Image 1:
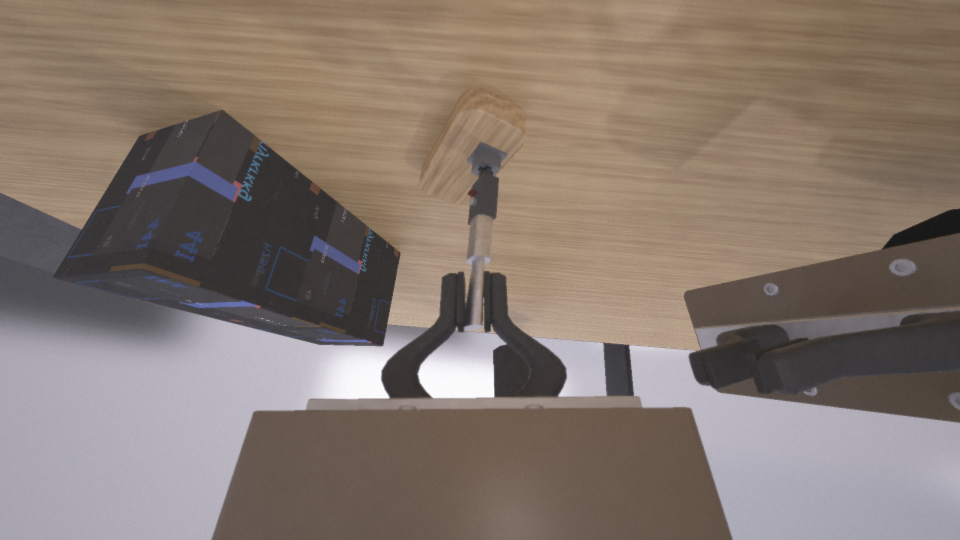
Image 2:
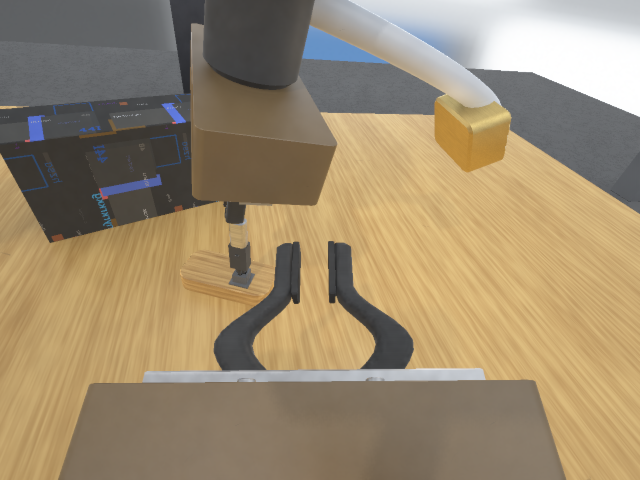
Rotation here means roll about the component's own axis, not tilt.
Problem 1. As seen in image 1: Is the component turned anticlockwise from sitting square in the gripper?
no

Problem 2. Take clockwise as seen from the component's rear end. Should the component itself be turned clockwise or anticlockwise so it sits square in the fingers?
anticlockwise

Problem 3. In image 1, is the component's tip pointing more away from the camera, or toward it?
away
